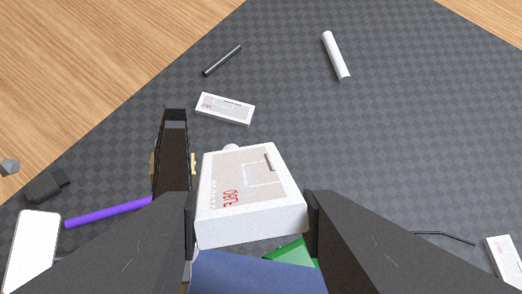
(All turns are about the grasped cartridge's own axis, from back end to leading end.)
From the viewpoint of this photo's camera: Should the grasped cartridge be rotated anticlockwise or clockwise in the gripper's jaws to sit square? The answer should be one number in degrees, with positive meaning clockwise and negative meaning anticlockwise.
9
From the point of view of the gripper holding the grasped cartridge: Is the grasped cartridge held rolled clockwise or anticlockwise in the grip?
Anticlockwise
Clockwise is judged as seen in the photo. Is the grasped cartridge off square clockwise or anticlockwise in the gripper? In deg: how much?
9° anticlockwise
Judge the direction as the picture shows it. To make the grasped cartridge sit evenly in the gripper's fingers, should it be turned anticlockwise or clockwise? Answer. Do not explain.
Clockwise
